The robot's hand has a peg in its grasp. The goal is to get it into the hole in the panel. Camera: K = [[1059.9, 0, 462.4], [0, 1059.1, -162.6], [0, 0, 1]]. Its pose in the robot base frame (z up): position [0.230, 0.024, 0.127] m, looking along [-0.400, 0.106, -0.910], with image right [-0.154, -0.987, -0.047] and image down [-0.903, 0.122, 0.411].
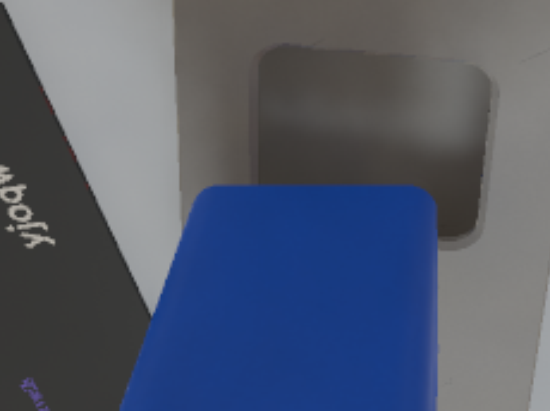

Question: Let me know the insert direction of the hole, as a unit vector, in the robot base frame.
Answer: [0.00, 0.00, -1.00]

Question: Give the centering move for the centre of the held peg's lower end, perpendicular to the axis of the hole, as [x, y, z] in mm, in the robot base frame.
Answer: [9.3, -6.9, 0.0]

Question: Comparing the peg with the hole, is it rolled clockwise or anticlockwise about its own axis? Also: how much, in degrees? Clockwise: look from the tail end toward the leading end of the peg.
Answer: 4.6° anticlockwise

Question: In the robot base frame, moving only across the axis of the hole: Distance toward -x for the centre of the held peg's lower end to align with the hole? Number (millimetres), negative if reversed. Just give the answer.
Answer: -9

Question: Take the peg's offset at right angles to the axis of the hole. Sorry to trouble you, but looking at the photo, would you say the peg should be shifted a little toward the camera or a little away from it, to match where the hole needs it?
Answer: toward

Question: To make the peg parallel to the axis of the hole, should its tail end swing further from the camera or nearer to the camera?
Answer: Further

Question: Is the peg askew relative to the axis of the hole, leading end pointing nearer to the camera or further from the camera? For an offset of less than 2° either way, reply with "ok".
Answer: Further

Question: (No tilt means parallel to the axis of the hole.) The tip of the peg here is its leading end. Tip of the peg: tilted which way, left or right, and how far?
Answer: 1.9° to the left

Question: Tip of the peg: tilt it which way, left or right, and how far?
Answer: 1.9° to the right

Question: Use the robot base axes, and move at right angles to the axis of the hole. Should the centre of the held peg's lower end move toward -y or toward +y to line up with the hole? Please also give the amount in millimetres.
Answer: 7 mm -y

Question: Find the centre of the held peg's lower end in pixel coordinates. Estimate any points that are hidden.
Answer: (320, 275)

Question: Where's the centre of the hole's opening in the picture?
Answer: (370, 151)

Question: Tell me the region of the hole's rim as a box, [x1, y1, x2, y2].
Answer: [256, 46, 494, 248]

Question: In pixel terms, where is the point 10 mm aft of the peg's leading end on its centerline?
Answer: (309, 336)

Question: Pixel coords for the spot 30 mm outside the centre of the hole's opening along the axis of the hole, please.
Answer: (335, 337)

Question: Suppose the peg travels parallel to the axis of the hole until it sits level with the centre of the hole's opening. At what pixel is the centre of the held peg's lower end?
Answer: (334, 208)
